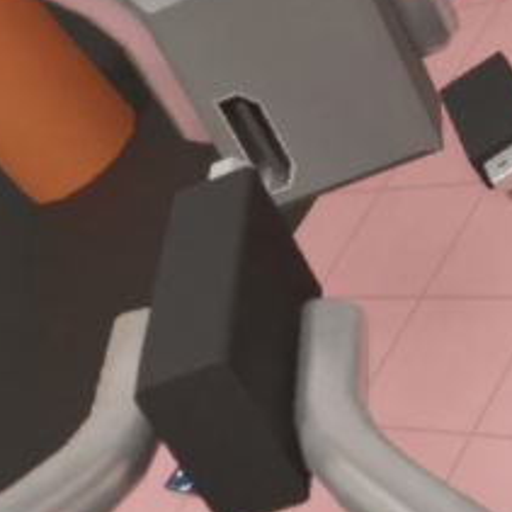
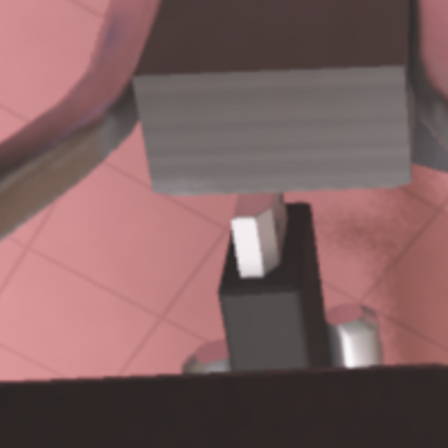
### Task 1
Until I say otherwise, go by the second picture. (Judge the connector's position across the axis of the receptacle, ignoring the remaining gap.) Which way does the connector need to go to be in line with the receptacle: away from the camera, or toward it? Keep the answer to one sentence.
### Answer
It needs to go toward the camera.

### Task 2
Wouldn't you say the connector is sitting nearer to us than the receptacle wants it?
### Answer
No

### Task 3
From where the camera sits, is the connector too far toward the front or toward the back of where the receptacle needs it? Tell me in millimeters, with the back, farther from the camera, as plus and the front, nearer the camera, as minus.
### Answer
+1.0 mm
